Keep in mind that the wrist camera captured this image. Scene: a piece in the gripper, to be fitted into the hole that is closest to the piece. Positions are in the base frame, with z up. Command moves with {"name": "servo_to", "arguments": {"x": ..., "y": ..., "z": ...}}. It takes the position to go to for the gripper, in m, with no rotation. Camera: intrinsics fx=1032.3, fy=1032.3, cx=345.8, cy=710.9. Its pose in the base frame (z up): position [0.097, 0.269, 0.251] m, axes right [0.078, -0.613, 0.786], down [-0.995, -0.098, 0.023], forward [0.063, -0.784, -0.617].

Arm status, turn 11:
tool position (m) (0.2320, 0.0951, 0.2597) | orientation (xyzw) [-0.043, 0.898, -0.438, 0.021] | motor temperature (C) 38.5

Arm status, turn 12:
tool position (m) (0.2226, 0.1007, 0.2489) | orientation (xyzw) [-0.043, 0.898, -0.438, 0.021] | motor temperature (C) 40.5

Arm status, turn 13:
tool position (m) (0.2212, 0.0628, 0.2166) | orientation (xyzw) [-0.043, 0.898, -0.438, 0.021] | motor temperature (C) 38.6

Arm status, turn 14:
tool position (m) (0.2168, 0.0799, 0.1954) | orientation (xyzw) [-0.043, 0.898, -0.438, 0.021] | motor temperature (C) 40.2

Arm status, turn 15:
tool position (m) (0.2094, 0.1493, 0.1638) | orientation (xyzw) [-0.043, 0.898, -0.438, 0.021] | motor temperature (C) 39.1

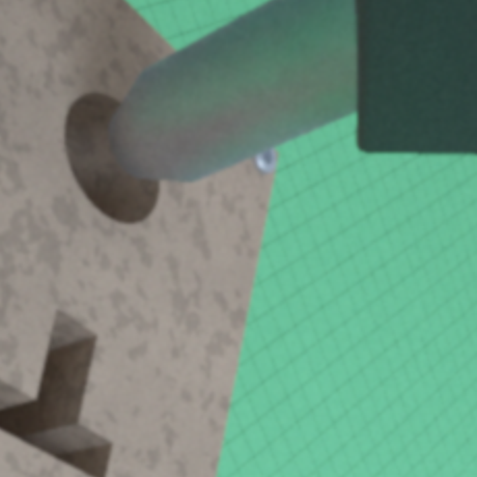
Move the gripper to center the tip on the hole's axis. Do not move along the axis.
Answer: {"name": "servo_to", "arguments": {"x": 0.2096, "y": 0.1480, "z": 0.1638}}
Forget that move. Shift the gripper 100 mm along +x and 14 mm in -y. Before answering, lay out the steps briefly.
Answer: Now at (0.2094, 0.1493, 0.1638)
Move by (0.1000, -0.0140, 0.0000)
x: 0.2094 + 0.1000 = 0.3094
y: 0.1493 - 0.0140 = 0.1353
z: 0.1638 + 0.0000 = 0.1638
Answer: {"name": "servo_to", "arguments": {"x": 0.3094, "y": 0.1353, "z": 0.1638}}
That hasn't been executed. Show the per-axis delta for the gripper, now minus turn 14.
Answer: (-0.0074, 0.0694, -0.0316)
